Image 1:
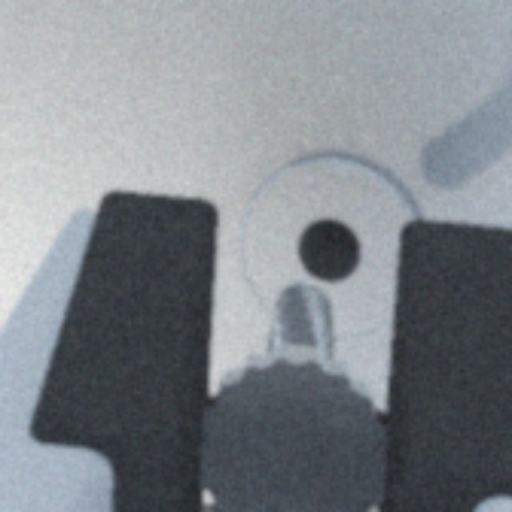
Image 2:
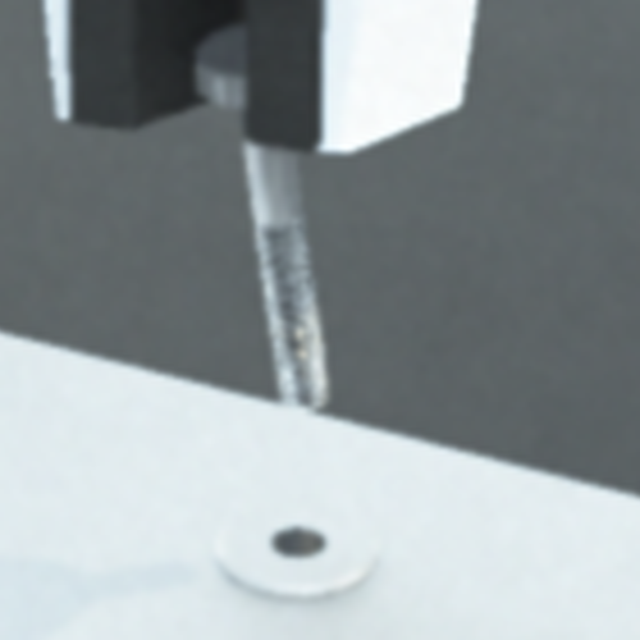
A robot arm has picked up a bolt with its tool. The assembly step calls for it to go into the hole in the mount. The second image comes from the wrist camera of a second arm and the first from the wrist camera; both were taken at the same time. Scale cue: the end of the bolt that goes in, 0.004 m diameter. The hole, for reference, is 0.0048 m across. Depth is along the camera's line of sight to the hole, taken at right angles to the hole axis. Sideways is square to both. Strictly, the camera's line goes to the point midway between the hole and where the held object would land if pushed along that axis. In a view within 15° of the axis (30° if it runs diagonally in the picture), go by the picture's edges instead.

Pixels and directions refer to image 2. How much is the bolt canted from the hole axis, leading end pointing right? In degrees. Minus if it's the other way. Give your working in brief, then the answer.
Leading end at [304, 398]
20 mm back along its center line: [274, 183]
If it were straight, that would be at [307, 182]
The difference has a component of 32.7 px left
At about 12.75 px/mm, that's 32.7 / 12.75 = 2.6 mm
Its tail end leans asin(2.6 / 20) = 7° that way, so its leading end points right
So: 7
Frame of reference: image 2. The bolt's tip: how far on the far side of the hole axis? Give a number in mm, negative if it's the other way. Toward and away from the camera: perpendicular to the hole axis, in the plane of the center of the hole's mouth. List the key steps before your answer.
Image 2: leading end at [304, 398], hole at [298, 542]
Image 1: leading end at [302, 310], hole at [329, 250]
Let g be the gap along the axis, d the offset away from image 2's camera, and s the offset to the right in image 2
s ≈ 0.4 mm
In image 2 it looks 11.7 mm out along the axis: 0.83 g + 0.56 d = 11.7
In image 1 it looks 0.3 mm across the axis (right is positive): 0.74 d - 0.67 s = 0.3
Solving: g = 13.6 mm, d = 0.8 mm
So: 0.8
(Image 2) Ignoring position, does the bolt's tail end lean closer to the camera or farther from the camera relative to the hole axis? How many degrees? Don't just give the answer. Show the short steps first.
Leading end at [304, 398]
20 mm back along its center line: [274, 183]
If it were straight, that would be at [307, 182]
The difference has a component of 0.1 px closer to the camera
At about 6.1 px/mm, that's 0.1 / 6.1 = 0.0 mm
Its tail end leans asin(0.0 / 20) = 0° that way
So: 0 degrees
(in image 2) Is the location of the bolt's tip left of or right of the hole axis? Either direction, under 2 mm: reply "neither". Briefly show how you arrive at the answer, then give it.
Leading end at [304, 398], hole at [298, 542]
Gap along the axis ≈ 13.7 mm
Pushed straight in, it lands at [302, 537]
Its miss has a component of 4.5 px right
Scale that way ≈ 11.95 px/mm
Offset = 4.5 / 11.95 = 0.4 mm
So: neither
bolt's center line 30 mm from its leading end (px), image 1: [293, 446]
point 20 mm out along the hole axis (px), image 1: [290, 324]
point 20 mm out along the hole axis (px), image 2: [300, 336]
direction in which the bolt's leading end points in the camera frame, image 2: [0.11, 0.82, 0.56]
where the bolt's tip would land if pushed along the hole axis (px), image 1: [328, 261]
